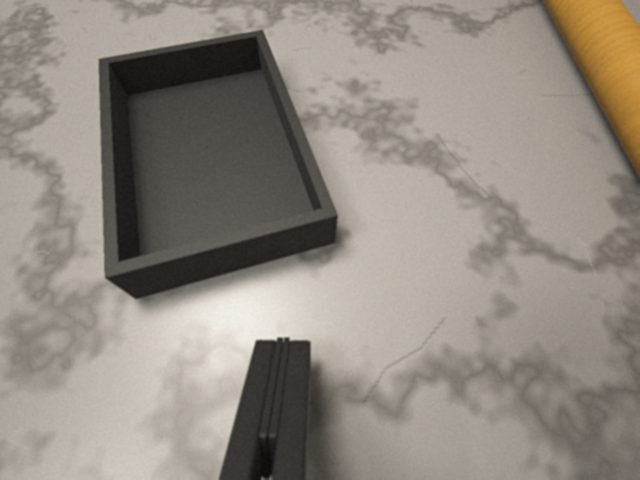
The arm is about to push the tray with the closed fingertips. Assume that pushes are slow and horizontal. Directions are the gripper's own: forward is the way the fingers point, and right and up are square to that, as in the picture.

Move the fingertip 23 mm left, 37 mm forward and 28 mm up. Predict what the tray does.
It slides along with almost no turn.

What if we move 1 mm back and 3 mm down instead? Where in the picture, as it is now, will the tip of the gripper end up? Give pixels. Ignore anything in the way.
(284, 365)

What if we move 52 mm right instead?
(461, 359)
